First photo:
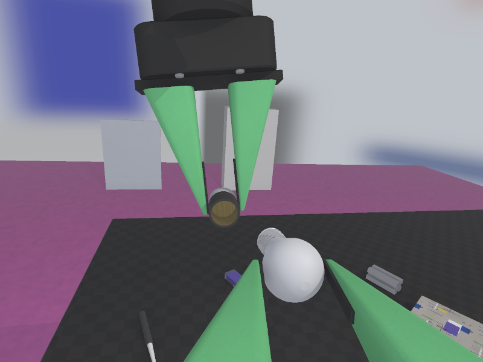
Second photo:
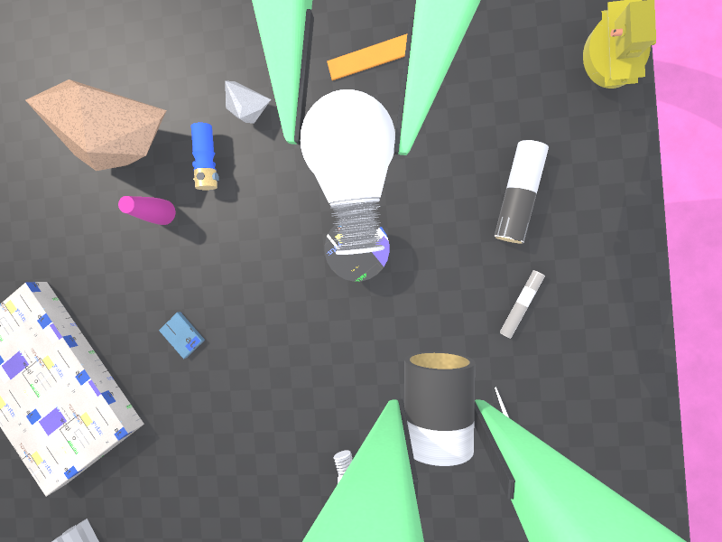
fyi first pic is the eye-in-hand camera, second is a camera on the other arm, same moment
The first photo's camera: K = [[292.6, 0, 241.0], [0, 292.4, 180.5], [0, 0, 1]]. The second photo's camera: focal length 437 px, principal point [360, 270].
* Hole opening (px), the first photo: [224, 213]
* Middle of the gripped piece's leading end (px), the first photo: [269, 239]
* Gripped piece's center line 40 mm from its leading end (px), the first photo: [302, 282]
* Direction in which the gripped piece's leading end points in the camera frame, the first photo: [-0.22, -0.21, 0.95]
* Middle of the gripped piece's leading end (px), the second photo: [360, 252]
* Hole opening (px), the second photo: [439, 360]
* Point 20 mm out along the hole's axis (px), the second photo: [440, 284]
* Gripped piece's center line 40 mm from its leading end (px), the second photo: [343, 101]
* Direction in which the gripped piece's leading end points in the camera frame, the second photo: [0.11, 0.99, 0.10]
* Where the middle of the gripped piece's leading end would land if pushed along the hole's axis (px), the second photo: [360, 354]
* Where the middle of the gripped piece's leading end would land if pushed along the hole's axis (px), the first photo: [260, 218]
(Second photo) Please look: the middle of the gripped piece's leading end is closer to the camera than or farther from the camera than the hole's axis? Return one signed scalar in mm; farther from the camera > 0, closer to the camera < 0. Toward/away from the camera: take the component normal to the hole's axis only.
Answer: 4.1
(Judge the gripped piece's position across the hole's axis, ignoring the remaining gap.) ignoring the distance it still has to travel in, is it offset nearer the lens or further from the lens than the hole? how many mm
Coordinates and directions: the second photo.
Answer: further from the lens, 4.1 mm
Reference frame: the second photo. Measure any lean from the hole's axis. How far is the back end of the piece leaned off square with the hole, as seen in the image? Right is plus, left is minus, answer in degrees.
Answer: -6°
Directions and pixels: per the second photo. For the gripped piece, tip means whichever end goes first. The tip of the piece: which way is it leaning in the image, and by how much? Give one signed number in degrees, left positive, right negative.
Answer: -6°
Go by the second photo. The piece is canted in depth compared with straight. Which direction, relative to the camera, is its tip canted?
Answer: Away from the camera
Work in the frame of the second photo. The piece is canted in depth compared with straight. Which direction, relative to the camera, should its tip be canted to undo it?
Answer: Toward the camera
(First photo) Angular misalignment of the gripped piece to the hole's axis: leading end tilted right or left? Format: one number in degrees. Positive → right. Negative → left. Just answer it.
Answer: -6
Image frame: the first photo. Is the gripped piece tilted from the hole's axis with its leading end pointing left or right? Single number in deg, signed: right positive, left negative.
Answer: -6
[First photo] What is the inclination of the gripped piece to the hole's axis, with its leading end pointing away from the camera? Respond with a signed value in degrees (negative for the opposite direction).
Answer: 0
